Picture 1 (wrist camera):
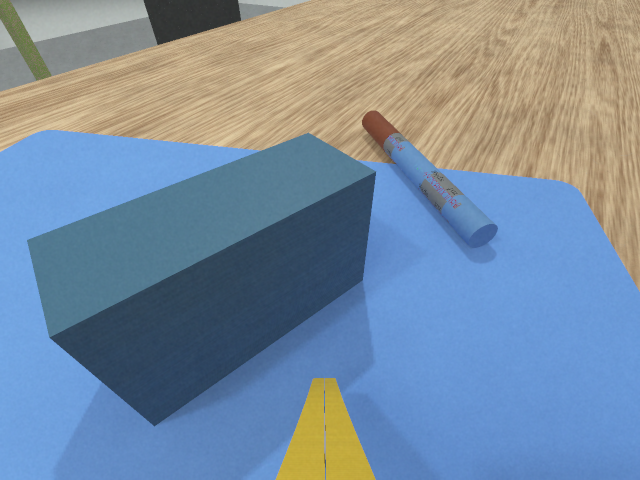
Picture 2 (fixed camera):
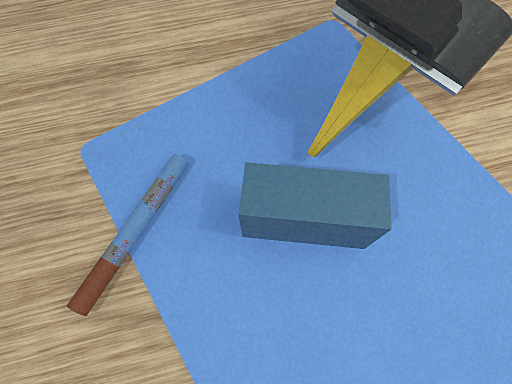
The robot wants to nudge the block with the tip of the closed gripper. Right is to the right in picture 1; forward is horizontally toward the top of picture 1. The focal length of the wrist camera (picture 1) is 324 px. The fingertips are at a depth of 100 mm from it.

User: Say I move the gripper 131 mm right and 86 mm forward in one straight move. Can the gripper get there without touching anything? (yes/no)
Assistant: yes

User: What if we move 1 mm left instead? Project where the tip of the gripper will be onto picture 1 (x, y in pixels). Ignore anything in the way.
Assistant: (319, 388)

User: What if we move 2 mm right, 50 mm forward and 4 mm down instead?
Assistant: (328, 271)

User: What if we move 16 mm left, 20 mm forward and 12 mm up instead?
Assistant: (275, 309)
